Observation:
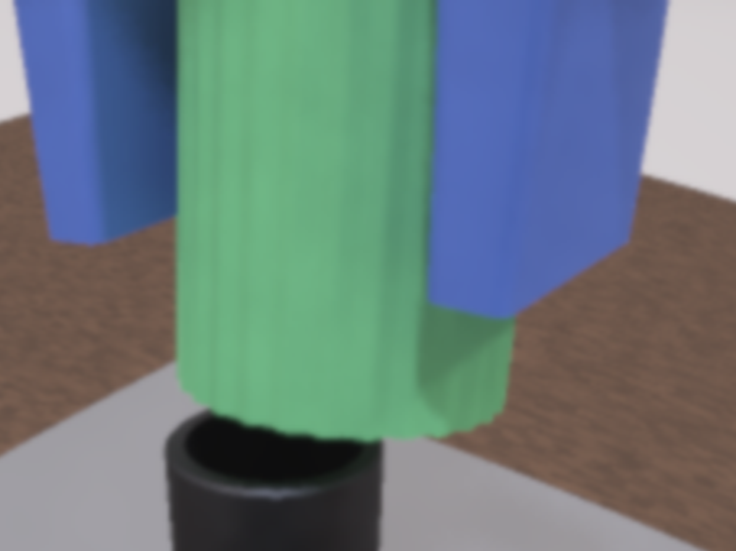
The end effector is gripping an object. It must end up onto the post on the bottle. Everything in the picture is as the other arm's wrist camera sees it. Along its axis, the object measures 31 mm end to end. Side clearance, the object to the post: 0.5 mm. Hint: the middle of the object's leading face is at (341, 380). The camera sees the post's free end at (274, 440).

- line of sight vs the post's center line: 64 degrees
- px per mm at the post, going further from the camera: 6.1
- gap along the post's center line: 4.8 mm
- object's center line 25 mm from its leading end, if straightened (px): (342, 17)
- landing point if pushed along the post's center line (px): (340, 442)
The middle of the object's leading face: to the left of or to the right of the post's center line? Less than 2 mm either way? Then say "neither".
right
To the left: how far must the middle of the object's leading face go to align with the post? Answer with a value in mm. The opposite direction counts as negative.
4.7
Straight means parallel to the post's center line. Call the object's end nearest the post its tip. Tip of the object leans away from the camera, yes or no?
No
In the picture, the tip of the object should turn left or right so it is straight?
right
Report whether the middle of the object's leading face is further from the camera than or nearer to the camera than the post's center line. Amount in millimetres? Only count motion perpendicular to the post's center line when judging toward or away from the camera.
nearer, 0.3 mm
